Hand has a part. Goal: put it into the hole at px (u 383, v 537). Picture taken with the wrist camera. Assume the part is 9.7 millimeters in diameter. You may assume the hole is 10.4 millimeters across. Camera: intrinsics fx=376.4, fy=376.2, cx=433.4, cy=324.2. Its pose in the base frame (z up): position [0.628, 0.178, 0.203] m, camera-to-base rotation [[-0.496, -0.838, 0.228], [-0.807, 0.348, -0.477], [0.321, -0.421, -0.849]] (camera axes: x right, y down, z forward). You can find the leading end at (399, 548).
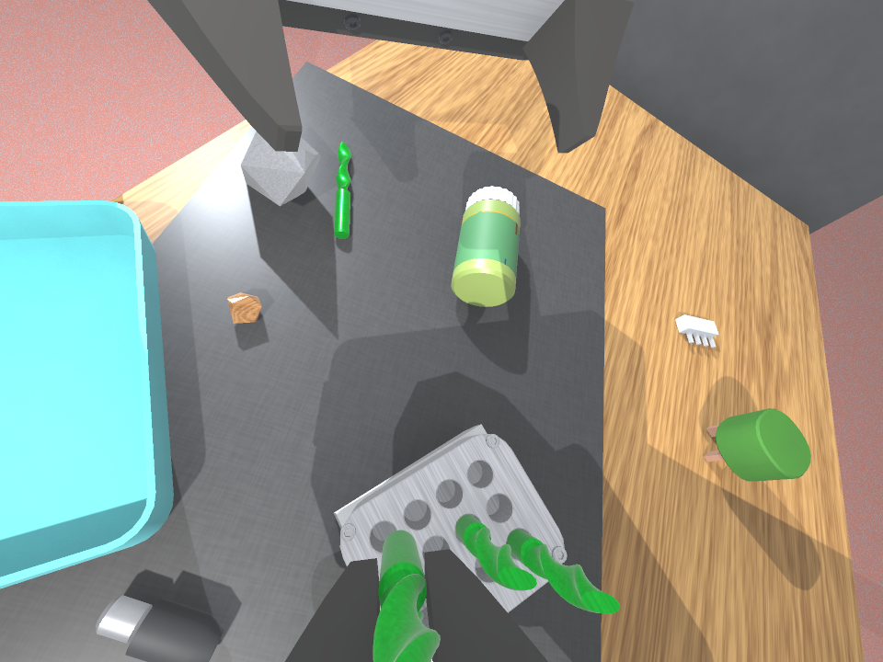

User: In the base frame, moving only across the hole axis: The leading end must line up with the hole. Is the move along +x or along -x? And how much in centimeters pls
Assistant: -x, 0.10 cm
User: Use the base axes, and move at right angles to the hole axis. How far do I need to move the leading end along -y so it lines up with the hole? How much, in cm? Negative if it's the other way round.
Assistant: -0.63
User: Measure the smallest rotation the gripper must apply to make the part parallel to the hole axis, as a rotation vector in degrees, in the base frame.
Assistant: [0, 0, 0]
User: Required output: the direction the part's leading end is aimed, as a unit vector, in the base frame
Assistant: [0.00, -0.26, -0.97]
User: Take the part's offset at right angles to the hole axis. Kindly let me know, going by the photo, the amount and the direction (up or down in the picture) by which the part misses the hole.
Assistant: Up, 4.1 mm
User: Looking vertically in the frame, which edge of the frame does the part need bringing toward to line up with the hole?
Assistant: The bottom edge
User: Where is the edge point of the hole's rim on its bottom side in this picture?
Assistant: (383, 553)
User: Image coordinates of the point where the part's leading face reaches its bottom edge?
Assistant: (399, 563)
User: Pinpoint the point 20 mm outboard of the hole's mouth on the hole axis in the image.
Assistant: (382, 550)
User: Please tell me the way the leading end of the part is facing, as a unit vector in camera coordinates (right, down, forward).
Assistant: [-0.10, 0.32, 0.94]
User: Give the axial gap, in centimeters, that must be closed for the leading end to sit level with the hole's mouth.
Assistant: Can't tell exactly when looking along the axis: probably 2.60 to 4.40 cm. A side view would settle it.
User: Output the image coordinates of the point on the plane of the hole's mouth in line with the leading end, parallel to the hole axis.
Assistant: (397, 524)
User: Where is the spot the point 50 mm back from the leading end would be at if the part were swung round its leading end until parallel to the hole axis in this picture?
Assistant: (405, 622)
